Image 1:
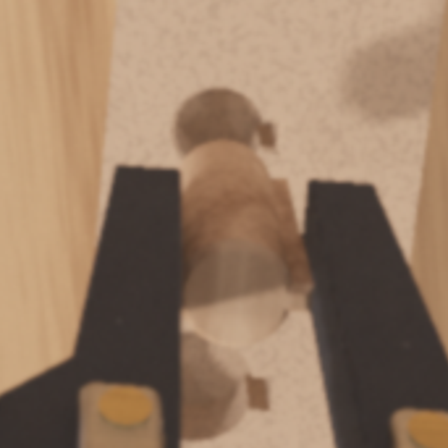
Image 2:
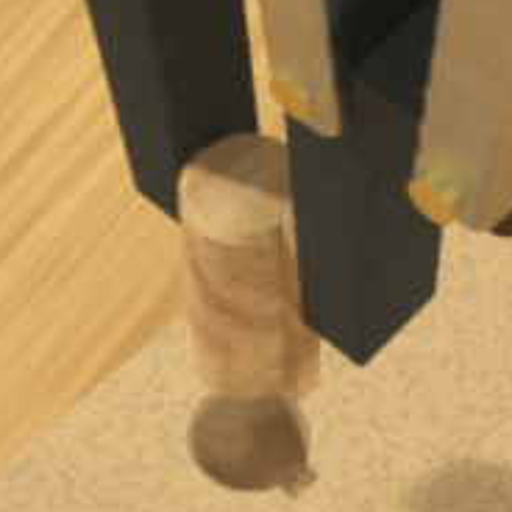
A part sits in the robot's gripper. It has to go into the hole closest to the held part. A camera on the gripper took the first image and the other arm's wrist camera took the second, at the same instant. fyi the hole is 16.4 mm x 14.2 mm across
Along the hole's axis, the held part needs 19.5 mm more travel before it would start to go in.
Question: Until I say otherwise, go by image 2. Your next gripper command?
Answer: It's lined up and straight, so guide it straight in.
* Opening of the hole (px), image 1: (219, 131)
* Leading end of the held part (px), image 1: (223, 183)
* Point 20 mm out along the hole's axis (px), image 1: (225, 183)
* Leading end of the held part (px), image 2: (248, 350)
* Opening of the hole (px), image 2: (252, 435)
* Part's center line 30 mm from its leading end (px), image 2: (247, 193)
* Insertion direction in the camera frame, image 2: [0.05, 0.48, 0.87]
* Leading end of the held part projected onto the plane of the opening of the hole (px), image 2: (249, 434)
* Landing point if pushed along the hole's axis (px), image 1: (217, 132)
